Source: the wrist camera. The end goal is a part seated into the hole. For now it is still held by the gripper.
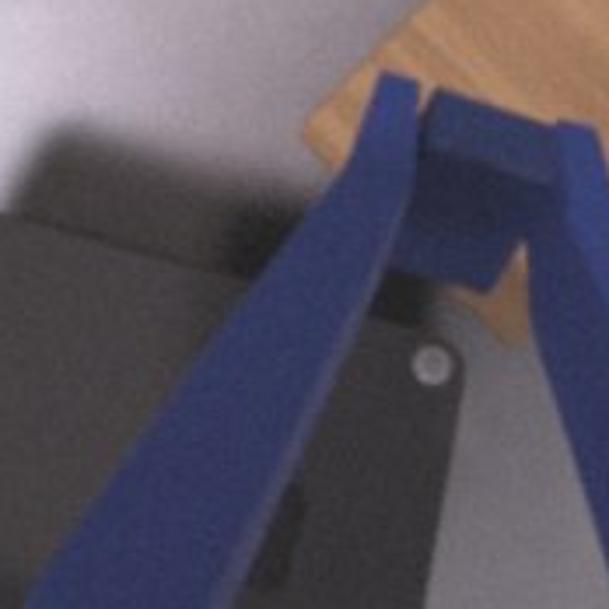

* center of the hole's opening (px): (228, 517)
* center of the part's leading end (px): (429, 250)
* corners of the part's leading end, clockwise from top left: (377, 206), (485, 241), (482, 296), (369, 260)
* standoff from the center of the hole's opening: 52.7 mm
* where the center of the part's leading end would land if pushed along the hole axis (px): (359, 434)
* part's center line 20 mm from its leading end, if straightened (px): (465, 154)
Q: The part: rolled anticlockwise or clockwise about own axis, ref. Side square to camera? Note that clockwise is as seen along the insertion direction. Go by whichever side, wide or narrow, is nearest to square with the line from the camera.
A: anticlockwise
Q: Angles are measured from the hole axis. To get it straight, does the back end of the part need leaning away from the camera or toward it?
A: Toward the camera
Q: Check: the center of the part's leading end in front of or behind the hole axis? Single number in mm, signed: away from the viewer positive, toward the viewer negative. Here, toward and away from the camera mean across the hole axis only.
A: 14.8
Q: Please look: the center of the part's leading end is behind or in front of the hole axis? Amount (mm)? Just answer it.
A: behind, 14.8 mm
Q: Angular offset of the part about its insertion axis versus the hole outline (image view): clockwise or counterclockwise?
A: counterclockwise
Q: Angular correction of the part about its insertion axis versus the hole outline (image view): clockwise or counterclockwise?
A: clockwise
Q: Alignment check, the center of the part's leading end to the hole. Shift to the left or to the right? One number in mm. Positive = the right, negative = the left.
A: -13.5
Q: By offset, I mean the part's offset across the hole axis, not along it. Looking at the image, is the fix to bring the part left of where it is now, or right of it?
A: The fix is to bring it left.
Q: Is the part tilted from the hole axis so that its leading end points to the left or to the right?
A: left
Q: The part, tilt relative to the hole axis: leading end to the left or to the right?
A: left
